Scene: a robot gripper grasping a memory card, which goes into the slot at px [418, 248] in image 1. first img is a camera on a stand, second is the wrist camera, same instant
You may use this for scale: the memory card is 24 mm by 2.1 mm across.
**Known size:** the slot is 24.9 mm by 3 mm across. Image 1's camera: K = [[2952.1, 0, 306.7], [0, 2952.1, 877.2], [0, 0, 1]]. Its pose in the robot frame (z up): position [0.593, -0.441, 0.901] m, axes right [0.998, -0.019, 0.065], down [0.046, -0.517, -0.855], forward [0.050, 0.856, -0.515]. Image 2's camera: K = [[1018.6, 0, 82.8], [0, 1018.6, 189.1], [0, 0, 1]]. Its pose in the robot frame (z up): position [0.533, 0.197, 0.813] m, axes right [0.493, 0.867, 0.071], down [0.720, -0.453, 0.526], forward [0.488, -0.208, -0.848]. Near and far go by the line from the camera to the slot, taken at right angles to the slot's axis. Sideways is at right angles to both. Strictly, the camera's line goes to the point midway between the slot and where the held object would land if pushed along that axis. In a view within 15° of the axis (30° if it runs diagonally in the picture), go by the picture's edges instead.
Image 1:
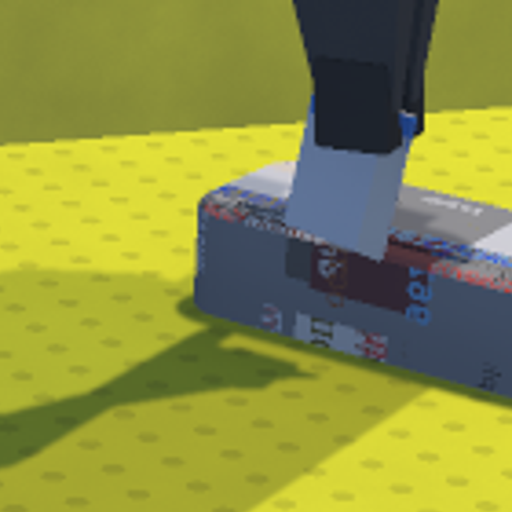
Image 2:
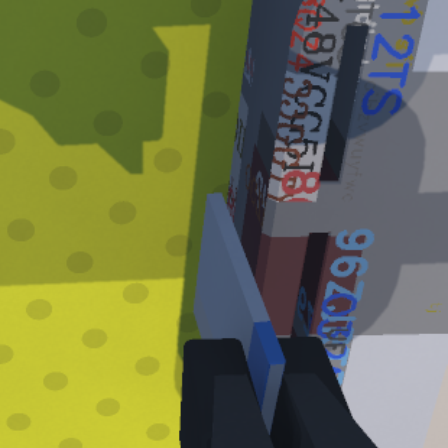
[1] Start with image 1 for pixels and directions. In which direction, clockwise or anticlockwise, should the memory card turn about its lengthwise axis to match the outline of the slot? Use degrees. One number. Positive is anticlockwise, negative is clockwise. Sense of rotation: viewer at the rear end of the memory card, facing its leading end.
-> -2
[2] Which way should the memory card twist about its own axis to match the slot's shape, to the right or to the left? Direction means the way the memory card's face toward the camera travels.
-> Left
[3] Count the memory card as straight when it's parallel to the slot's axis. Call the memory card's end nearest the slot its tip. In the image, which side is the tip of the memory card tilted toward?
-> Left
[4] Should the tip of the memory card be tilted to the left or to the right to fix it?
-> The tip should be tilted to the right.
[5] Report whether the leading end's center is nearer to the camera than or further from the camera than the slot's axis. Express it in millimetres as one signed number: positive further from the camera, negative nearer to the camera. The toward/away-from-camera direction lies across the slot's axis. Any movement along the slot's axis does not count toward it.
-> -10.7
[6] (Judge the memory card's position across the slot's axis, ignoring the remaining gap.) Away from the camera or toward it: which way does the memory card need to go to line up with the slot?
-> away
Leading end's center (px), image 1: [332, 241]
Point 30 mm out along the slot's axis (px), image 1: [430, 113]
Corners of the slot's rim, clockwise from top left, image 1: [365, 237], [372, 234], [471, 259], [465, 263]
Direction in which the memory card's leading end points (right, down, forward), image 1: [-0.22, 0.83, 0.51]
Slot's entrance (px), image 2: [307, 298]
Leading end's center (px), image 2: [206, 253]
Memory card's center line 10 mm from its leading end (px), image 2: [222, 301]
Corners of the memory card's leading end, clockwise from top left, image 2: [206, 192], [221, 191], [205, 309], [192, 310]
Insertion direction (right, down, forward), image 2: [-0.07, -0.53, 0.85]
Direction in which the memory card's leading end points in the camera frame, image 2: [-0.14, -0.63, 0.76]
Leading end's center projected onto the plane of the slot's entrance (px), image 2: [202, 240]
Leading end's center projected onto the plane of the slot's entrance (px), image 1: [331, 257]
